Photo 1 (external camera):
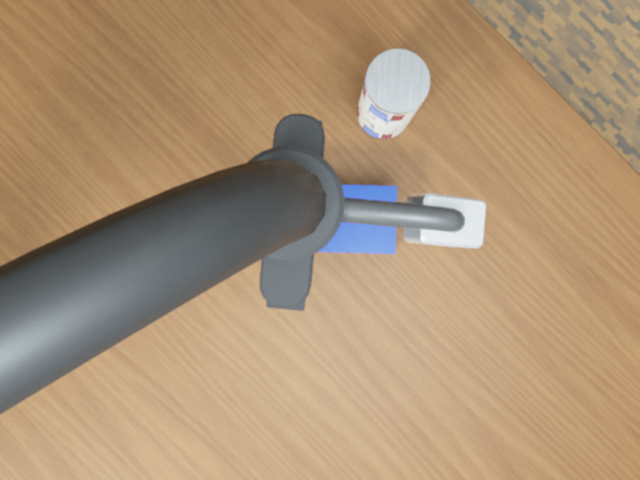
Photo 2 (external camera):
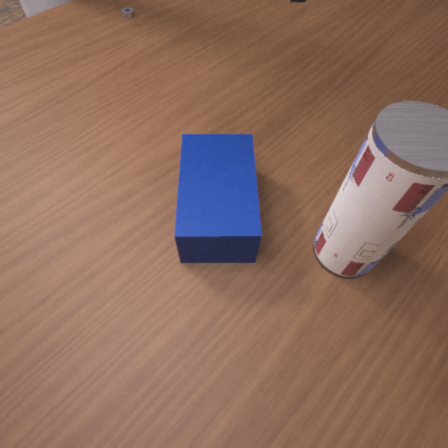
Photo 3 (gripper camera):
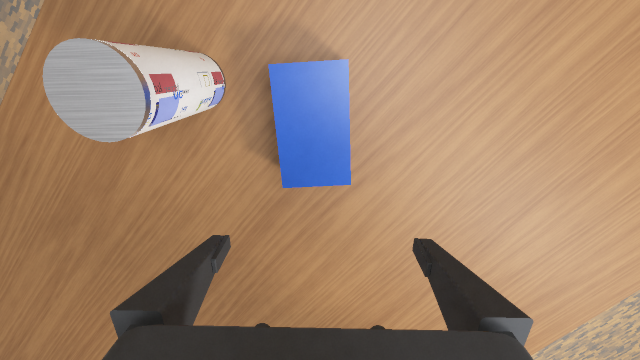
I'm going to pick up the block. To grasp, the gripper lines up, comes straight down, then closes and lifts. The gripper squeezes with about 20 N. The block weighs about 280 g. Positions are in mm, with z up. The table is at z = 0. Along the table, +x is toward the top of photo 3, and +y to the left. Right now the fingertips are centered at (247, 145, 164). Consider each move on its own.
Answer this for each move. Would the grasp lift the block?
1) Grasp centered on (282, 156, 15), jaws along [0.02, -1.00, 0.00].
Yes
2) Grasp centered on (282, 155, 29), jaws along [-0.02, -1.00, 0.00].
Yes
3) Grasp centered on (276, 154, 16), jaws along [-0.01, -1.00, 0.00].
Yes
